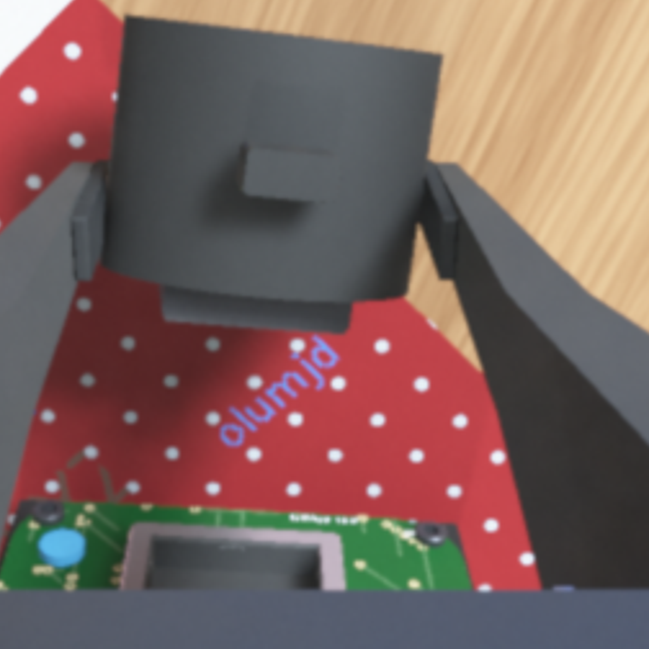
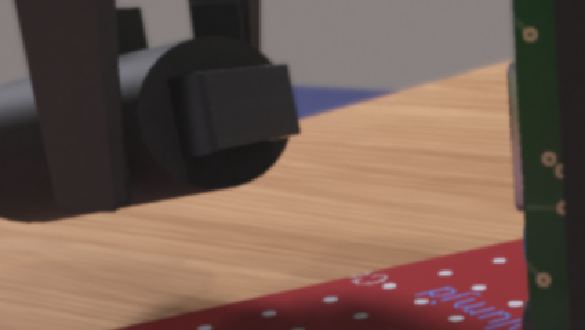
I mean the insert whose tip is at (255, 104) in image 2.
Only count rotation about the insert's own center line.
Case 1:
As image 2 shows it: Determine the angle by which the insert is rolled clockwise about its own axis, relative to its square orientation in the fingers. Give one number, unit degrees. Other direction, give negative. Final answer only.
8
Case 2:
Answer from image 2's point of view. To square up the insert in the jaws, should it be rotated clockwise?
no
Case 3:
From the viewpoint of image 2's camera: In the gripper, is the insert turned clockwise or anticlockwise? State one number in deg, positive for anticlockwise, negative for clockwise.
-8
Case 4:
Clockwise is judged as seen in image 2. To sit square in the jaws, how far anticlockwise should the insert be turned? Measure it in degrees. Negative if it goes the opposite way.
8
